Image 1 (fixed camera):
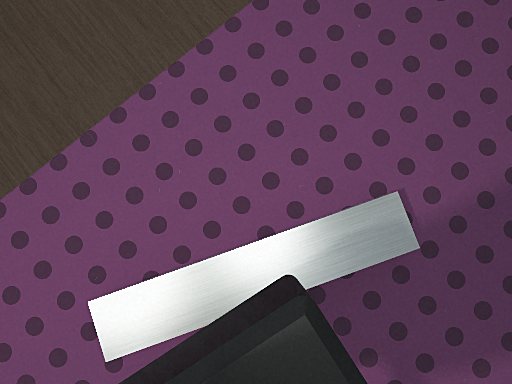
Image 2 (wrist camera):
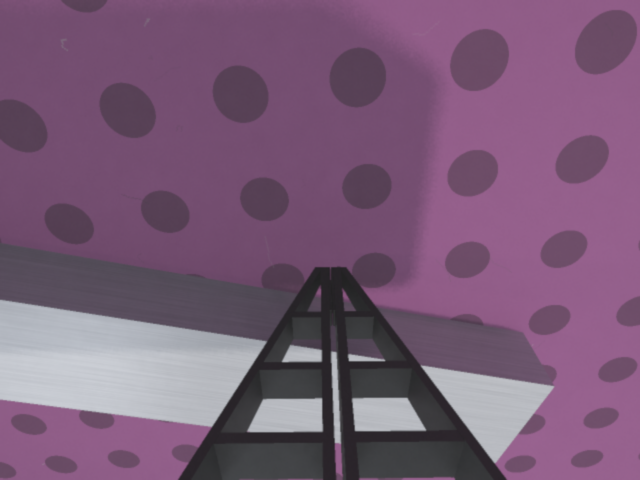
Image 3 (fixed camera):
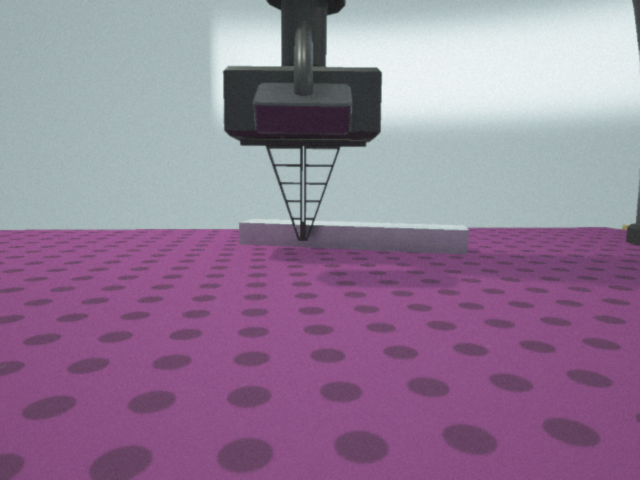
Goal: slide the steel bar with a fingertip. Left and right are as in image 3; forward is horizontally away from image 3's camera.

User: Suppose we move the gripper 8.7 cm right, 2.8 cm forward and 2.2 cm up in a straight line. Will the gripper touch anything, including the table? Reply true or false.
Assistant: true
